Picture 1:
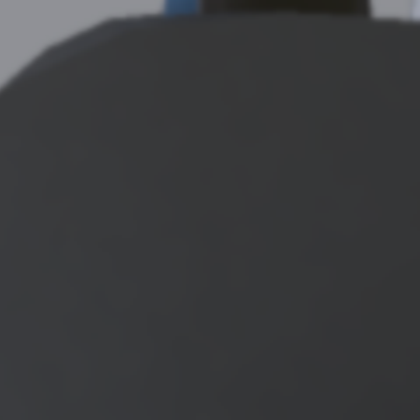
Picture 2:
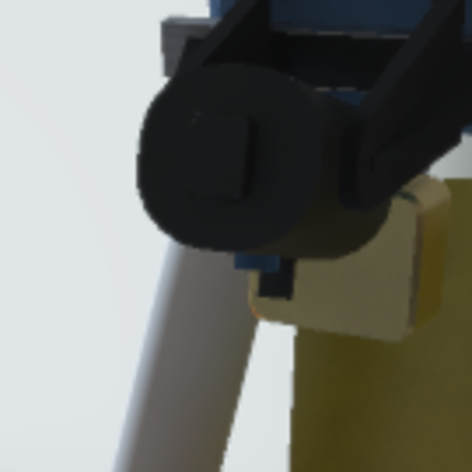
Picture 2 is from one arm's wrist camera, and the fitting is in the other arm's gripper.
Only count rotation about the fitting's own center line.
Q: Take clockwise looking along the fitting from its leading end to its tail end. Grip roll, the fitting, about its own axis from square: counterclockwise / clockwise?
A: counterclockwise

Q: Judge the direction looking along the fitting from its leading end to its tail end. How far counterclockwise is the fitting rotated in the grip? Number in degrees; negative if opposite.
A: 3

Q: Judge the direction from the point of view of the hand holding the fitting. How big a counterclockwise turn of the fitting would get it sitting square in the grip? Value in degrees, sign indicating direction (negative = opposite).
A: 3
